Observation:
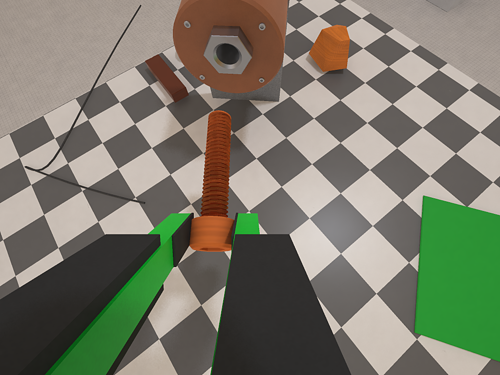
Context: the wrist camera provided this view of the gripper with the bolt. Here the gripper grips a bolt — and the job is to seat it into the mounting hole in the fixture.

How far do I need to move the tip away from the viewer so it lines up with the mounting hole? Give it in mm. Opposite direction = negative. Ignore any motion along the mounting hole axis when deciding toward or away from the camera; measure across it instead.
-9.6
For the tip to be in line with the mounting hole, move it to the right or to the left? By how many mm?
2.7 mm left
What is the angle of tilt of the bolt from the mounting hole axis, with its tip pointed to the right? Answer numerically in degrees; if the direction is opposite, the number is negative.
-6
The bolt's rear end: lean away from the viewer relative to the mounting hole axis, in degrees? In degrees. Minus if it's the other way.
-2
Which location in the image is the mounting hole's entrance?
(227, 56)
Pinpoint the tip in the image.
(219, 117)
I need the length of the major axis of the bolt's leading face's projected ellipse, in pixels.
21
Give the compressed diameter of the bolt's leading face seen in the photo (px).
13
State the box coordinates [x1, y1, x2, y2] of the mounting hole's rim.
[215, 45, 239, 66]
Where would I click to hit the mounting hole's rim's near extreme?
(229, 46)
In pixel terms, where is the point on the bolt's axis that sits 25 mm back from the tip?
(218, 149)
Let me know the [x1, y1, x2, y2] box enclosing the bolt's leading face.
[209, 110, 230, 124]
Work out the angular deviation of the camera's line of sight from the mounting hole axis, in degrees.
41
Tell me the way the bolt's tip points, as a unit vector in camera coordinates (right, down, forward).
[0.00, -0.93, 0.38]
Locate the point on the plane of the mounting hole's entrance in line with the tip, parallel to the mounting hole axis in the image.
(229, 68)
